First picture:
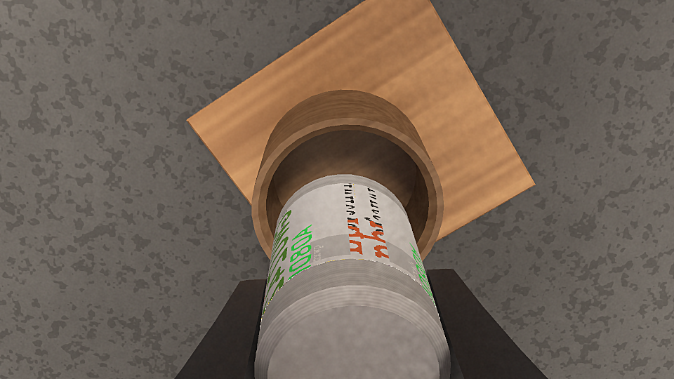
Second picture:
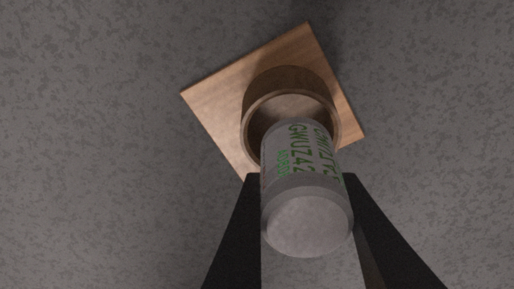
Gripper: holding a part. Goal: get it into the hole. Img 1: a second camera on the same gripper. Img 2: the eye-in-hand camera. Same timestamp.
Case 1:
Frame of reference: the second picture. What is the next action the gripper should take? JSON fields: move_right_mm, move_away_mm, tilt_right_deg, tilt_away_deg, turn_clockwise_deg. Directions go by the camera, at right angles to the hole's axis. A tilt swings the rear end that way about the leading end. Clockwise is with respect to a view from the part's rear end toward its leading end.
{"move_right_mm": -1.6, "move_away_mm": 0.7, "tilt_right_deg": 0, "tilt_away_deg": 0, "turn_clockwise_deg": 0}

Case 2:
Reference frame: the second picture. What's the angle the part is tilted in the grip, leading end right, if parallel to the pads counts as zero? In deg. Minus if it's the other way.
1
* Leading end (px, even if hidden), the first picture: (342, 233)
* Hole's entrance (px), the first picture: (347, 211)
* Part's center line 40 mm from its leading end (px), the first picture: (350, 344)
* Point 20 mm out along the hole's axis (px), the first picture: (351, 251)
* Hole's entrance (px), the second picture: (290, 136)
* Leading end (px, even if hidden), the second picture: (296, 146)
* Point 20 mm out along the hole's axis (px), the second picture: (294, 161)
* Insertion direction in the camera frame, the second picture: [0.01, -0.50, 0.86]
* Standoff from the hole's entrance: 9.9 mm
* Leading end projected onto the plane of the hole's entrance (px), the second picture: (294, 134)
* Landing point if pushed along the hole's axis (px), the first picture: (341, 215)

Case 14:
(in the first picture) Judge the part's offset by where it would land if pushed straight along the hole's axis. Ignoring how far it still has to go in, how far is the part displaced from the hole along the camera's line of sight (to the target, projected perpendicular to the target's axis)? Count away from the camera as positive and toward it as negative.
+0.9 mm

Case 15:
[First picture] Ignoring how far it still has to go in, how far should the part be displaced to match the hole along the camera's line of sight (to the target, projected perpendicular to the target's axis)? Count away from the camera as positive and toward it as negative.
-0.9 mm
